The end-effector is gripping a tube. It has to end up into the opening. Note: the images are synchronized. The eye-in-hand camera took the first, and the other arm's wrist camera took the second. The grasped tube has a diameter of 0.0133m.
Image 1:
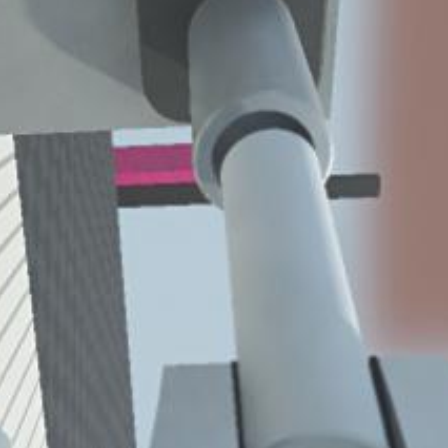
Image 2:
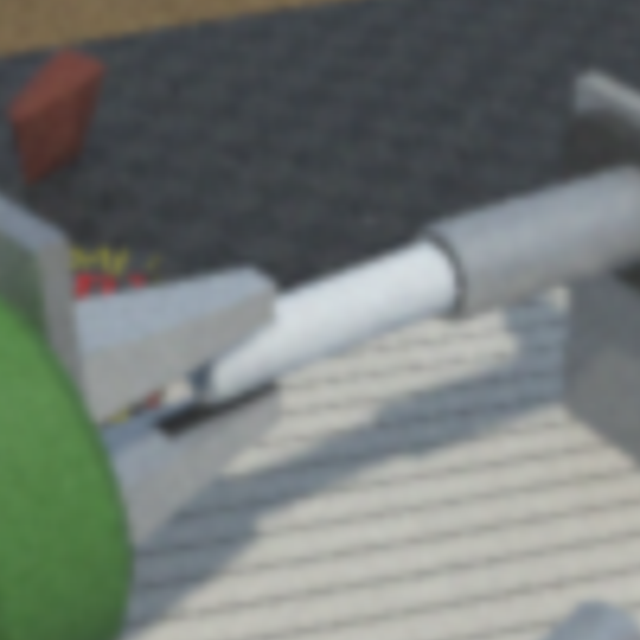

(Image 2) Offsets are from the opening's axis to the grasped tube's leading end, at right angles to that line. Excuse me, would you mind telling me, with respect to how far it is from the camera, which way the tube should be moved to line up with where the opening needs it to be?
Farther from the camera

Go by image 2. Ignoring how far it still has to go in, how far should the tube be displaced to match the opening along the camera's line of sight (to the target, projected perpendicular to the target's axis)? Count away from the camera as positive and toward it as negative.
+1.3 mm

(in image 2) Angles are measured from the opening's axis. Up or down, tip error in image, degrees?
Up 2°

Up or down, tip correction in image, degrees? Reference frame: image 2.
Down 2°
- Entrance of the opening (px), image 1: [263, 160]
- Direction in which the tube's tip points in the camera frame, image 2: [0.79, -0.35, 0.50]
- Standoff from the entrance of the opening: 2.1 mm
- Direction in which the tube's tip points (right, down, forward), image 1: [0.01, -0.70, 0.72]
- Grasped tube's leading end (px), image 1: [269, 173]
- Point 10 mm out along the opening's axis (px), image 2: [396, 290]
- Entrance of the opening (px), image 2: [439, 276]
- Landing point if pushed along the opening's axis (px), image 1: [268, 166]
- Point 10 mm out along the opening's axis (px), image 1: [269, 195]
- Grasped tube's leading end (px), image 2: [433, 278]

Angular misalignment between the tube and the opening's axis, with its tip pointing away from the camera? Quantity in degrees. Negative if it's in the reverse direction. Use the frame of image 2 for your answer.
4

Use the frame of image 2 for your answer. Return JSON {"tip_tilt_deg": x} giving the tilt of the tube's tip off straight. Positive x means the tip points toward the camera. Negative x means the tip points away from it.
{"tip_tilt_deg": -4}
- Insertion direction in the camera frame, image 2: [0.84, -0.31, 0.45]
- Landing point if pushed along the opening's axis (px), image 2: [443, 275]

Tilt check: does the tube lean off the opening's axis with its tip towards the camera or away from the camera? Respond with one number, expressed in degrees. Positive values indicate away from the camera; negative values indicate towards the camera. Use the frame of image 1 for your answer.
-4

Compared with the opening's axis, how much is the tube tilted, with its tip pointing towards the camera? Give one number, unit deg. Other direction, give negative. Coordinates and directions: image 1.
4
